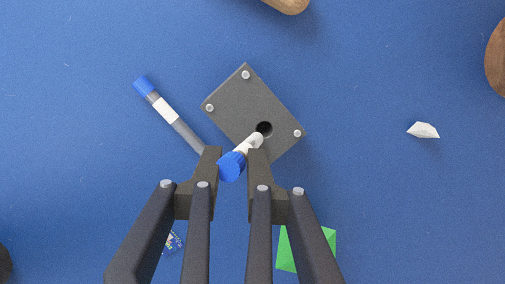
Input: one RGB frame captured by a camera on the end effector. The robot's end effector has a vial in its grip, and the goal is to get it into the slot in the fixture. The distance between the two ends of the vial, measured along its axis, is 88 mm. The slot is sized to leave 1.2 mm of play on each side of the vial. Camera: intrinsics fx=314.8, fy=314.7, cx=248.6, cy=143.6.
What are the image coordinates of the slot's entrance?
[264, 129]

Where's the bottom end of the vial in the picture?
[256, 138]

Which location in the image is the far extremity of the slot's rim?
[266, 137]

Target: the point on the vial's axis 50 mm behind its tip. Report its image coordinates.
[243, 153]

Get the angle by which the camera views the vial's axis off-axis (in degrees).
14 degrees

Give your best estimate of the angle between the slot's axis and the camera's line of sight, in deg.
15 degrees

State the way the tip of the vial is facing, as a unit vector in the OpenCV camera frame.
[0.19, -0.19, 0.96]

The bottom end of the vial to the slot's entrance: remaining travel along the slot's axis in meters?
Hard to tell from nearly end-on: about 0.000 to 0.020 m. A look from the side would help.

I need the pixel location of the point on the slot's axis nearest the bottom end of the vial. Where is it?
[264, 130]

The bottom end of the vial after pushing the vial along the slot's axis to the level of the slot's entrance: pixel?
[256, 137]

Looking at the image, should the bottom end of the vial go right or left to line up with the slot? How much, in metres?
Right, 0.007 m

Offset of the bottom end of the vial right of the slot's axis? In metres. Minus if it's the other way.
-0.007

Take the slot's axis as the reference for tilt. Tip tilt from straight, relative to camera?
8° away from the camera.

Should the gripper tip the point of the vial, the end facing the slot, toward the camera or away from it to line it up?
Toward the camera

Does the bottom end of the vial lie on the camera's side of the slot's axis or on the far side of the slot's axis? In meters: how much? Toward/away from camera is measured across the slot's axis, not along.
Far side, 0.005 m

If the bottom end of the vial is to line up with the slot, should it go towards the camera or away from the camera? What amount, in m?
Towards, 0.005 m

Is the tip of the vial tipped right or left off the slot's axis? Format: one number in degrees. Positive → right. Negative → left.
11
